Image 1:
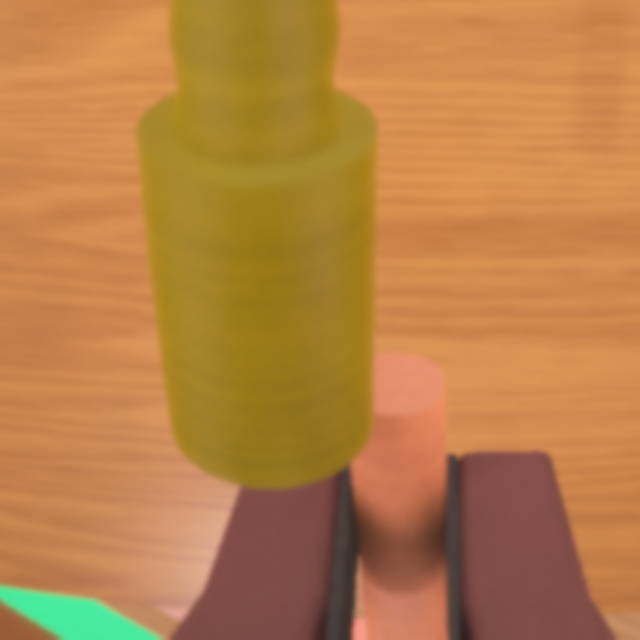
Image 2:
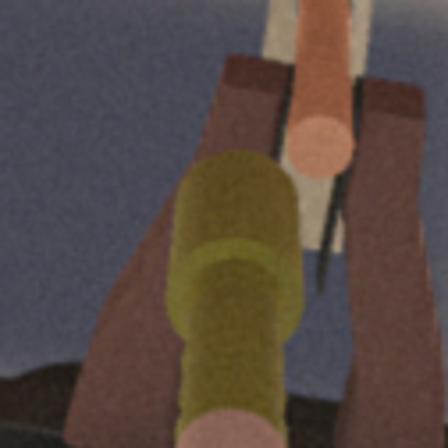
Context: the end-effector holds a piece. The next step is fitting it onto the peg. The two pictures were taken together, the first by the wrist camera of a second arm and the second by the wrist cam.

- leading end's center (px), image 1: (272, 419)
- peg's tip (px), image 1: (395, 383)
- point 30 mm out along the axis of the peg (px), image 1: (383, 34)
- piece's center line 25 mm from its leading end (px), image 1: (256, 115)
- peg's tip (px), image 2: (319, 147)
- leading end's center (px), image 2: (238, 204)
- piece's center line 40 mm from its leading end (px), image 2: (232, 377)
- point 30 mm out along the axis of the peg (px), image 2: (316, 252)
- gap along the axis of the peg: 0.3 cm
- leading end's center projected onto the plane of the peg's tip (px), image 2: (239, 195)
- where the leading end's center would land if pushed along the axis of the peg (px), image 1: (275, 447)
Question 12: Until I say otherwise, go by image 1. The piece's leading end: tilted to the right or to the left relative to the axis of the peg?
left
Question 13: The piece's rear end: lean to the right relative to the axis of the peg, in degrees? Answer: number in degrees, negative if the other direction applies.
3
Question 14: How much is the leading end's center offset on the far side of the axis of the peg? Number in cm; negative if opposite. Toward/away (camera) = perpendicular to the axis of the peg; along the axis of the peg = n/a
-0.7
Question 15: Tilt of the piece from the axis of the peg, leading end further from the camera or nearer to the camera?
further
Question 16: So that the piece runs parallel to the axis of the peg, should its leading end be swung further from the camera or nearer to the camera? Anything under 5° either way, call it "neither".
neither
